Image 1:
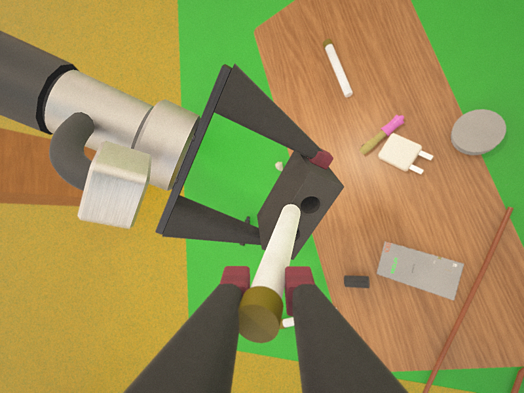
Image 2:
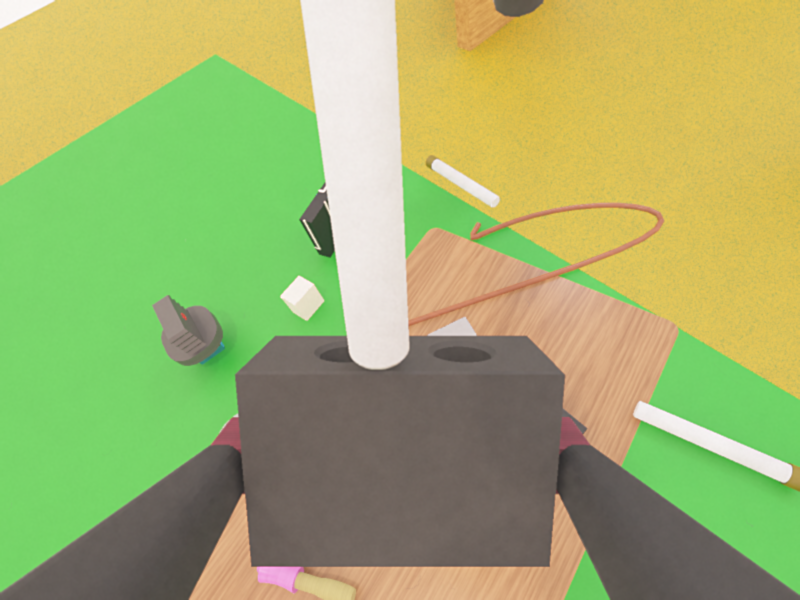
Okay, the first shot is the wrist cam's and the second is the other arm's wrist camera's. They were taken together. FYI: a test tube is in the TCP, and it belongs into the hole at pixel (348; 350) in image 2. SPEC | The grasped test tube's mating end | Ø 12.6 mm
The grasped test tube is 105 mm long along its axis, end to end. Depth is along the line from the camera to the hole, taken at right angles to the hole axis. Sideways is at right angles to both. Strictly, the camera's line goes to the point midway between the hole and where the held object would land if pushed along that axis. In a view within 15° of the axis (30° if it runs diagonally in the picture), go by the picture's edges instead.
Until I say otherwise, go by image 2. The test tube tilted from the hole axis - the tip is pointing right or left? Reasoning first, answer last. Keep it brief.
Tip at (379, 351)
50 mm back along its center line: (356, 94)
If it were straight, that would be at (376, 100)
The difference has a component of 21.9 px left
At about 5.87 px/mm, that's 21.9 / 5.87 = 3.7 mm
Its tail end leans asin(3.7 / 50) = 4° that way, so its tip points right
Answer: Right

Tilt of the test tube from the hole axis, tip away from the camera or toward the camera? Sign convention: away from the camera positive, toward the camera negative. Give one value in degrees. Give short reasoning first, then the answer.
If it were straight, the test tube would be seen about 71° from end-on
It's seen about 51° from end-on
Its tail end leans 71 - 51 = 20° toward the camera, so its tip points away from the camera
Answer: 20

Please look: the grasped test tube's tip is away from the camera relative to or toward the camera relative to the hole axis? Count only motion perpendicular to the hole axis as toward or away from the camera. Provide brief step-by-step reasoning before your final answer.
Image 2: tip at (379, 351), hole at (348, 350)
Image 1: tip at (291, 212), hole at (310, 206)
Let g be the gap along the axis, d the offset away from image 2's camera, and s the offset to the right in image 2
s ≈ 7.0 mm
In image 2 it looks -0.4 mm out along the axis: 0.95 g + 0.32 d - 0.01 s = -0.4
In image 1 it looks -13.8 mm across the axis (right is positive): 0.67 d - 0.74 s = -13.8
Solving: g = 4.0 mm, d = -12.9 mm
Answer: Toward

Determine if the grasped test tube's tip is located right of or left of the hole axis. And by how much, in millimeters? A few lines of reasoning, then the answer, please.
Tip at (379, 351), hole at (348, 350)
Gap along the axis ≈ 3.9 mm
Pushed straight in, it lands at (379, 368)
Its miss has a component of 30.7 px right
Scale that way ≈ 4.37 px/mm
Offset = 30.7 / 4.37 = 7.0 mm
Answer: 7.0 mm right

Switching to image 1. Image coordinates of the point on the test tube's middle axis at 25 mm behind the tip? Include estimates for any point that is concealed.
(286, 227)

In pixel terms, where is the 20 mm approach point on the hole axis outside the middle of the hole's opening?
(318, 222)

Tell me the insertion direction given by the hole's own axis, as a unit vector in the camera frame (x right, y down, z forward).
[-0.10, -0.48, 0.87]

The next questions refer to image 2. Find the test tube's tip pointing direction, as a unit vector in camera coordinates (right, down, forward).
[0.04, 0.84, 0.53]

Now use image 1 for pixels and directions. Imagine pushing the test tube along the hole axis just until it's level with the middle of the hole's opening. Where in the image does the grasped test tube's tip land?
(290, 209)

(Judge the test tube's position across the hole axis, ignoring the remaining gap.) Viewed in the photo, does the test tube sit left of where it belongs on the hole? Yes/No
Yes

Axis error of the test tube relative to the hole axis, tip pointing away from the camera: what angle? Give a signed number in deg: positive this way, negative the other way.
17

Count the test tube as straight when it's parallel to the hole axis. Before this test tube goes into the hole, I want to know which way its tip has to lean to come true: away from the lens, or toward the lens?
Toward the lens
